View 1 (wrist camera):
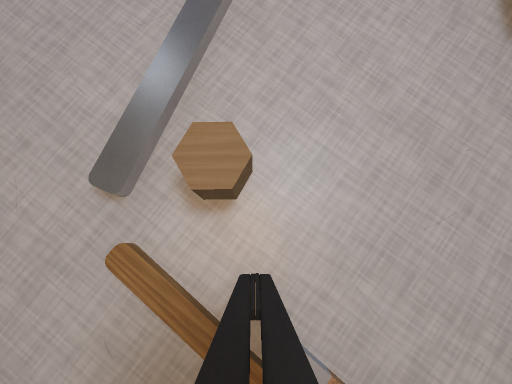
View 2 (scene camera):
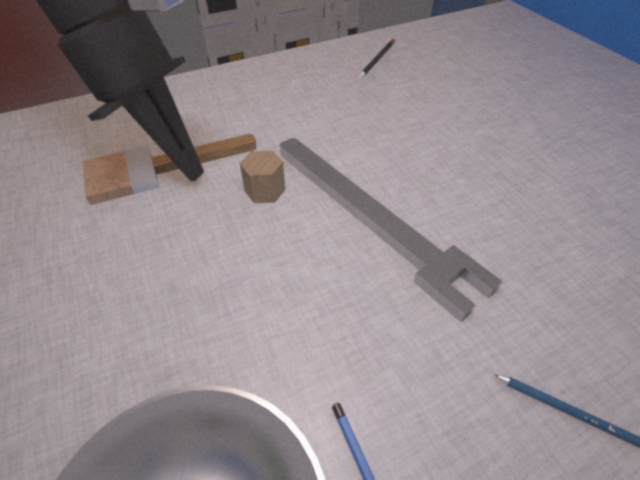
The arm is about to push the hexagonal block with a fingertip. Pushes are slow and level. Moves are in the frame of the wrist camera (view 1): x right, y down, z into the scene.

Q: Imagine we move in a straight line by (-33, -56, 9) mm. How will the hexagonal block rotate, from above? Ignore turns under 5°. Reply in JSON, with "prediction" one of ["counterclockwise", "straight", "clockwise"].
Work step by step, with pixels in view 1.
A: The push goes from (255, 278) to (203, 185).
In view 1, it goes mostly up.
The center of mass is at (216, 164).
The push's line passes left of the center of mass.
Pushing up, left of the center of mass, turns it clockwise.
Answer: {"prediction": "clockwise"}

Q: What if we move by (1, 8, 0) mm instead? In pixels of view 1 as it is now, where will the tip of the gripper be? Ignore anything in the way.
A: (257, 291)

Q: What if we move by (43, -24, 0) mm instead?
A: (326, 238)
